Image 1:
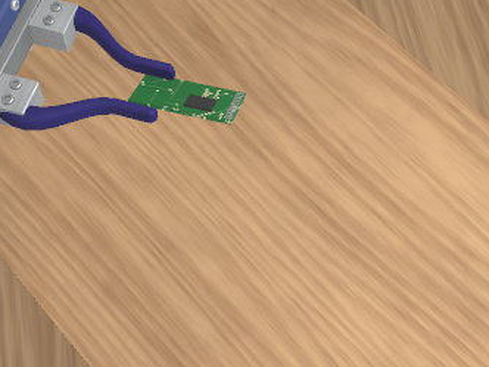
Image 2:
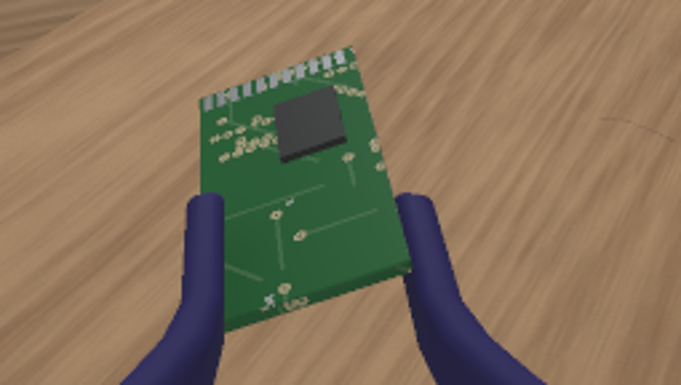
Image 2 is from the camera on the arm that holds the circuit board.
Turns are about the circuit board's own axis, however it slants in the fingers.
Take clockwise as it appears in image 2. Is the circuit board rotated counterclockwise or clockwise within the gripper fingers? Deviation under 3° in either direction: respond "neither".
counterclockwise
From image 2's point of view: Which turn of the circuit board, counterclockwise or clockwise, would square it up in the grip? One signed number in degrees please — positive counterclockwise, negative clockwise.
-21
